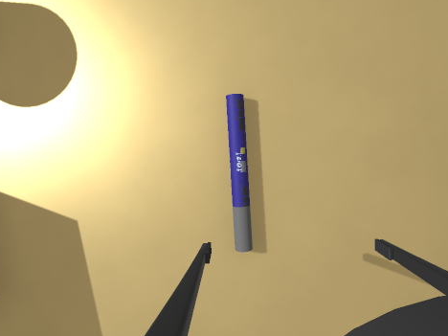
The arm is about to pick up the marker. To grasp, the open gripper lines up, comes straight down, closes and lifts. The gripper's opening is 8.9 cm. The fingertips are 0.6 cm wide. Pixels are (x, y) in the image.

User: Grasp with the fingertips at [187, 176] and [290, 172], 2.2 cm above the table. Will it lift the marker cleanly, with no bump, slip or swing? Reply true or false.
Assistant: false
